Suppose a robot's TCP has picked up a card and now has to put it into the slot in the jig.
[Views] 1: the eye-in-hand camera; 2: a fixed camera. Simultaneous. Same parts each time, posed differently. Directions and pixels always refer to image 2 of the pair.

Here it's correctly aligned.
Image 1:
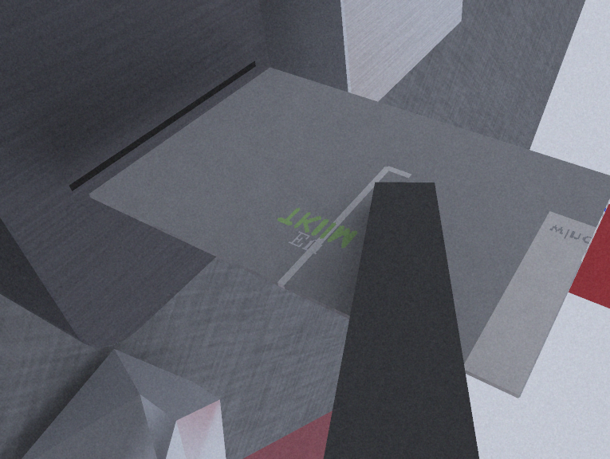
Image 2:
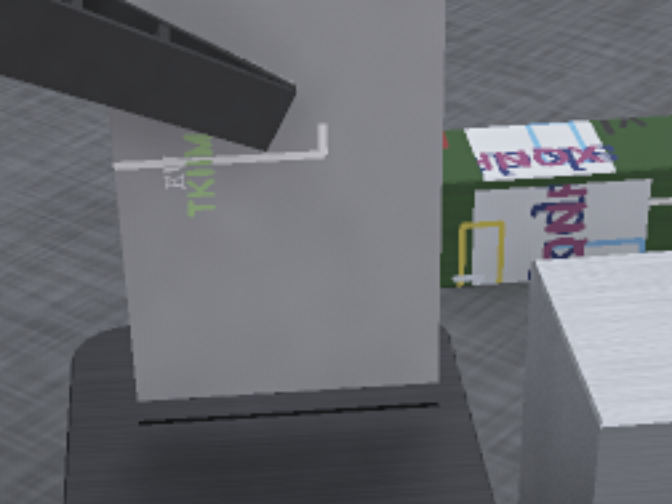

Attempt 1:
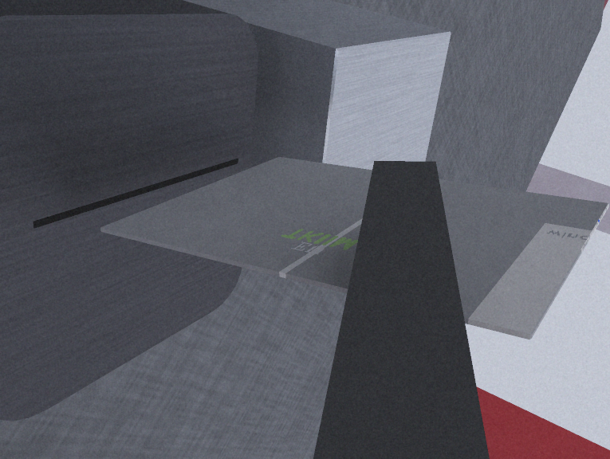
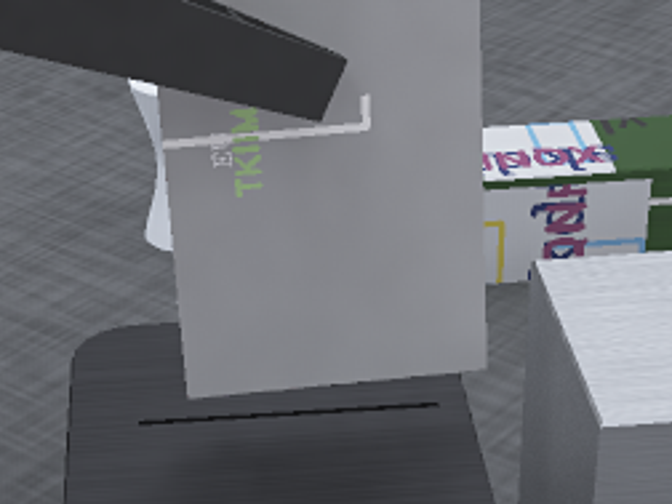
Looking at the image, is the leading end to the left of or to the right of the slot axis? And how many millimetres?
right, 9 mm
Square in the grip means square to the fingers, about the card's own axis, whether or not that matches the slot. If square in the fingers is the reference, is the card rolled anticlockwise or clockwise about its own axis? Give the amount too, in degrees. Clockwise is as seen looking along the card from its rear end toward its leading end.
clockwise, 19°
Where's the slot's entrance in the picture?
(289, 413)
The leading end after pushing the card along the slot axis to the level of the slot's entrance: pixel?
(338, 412)
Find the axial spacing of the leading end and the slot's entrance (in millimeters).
6 mm
